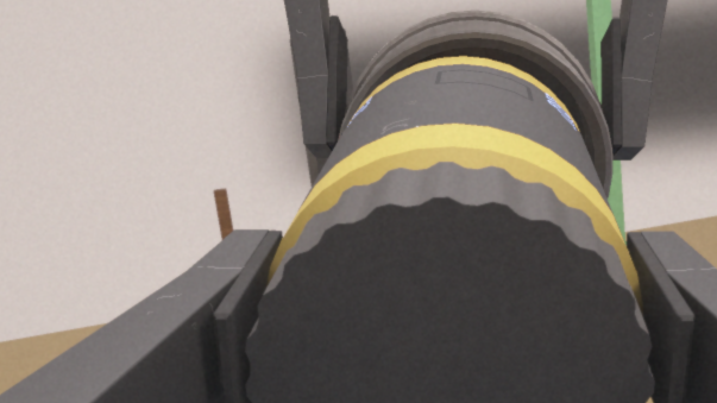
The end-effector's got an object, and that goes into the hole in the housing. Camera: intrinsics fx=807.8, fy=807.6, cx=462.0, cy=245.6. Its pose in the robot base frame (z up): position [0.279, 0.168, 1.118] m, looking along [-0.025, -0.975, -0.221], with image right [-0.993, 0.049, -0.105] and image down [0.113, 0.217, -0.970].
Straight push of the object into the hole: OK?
No. Shift the object 2 mm to the right and 1 mm away from the viewer. Then slide it straight in.
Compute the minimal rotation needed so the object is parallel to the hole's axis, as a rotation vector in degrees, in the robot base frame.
[2, 0, 1]
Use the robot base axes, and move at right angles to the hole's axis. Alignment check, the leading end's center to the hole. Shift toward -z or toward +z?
-z
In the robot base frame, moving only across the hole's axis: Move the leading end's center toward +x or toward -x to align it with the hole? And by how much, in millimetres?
-x, 2 mm
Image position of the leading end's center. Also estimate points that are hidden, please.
(462, 180)
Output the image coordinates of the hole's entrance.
(474, 172)
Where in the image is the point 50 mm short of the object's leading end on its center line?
(454, 296)
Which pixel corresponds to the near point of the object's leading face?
(462, 65)
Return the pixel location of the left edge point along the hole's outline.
(352, 173)
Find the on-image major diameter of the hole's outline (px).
243 px
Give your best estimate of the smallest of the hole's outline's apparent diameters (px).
233 px
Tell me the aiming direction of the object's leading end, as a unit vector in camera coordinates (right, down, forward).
[0.02, -0.40, 0.92]
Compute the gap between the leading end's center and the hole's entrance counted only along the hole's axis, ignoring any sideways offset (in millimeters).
8 mm
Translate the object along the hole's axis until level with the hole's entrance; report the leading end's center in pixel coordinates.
(463, 169)
